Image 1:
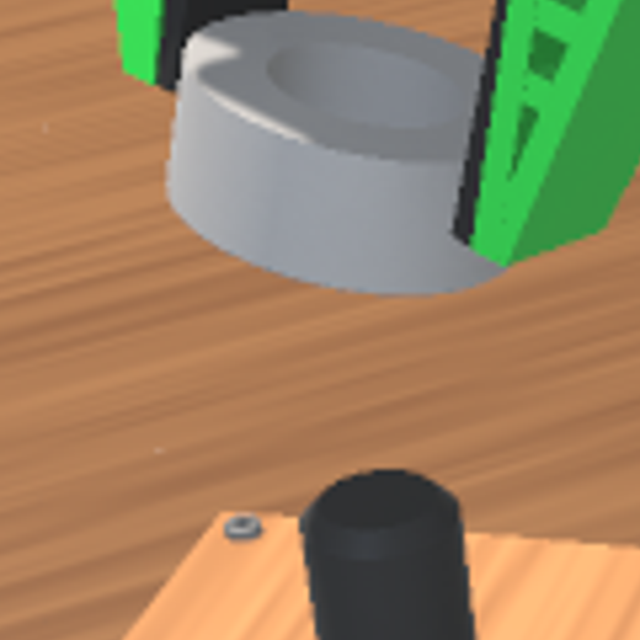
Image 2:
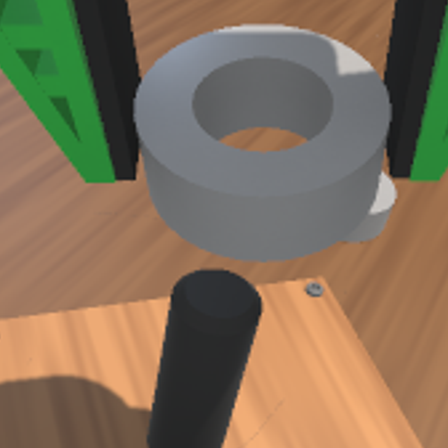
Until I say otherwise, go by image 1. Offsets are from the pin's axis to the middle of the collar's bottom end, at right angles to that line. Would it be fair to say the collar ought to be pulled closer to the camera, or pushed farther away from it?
pulled

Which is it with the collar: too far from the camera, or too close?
Too far from the camera, 3.3 mm.

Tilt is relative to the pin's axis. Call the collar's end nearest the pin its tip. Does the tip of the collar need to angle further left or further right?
Further right

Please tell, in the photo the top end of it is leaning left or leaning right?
right
